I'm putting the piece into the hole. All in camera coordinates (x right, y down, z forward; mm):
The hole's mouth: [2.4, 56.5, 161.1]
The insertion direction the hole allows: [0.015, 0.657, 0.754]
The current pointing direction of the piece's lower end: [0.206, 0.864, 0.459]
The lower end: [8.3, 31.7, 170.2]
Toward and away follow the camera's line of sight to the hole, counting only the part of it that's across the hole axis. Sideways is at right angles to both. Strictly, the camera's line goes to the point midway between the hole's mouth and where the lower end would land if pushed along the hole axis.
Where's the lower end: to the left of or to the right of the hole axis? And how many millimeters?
Right, 5.0 mm
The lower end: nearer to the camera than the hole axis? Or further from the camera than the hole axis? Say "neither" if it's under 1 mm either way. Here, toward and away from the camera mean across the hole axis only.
Further
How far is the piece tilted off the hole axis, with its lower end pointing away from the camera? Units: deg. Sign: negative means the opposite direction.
-20
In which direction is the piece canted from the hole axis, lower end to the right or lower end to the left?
Right
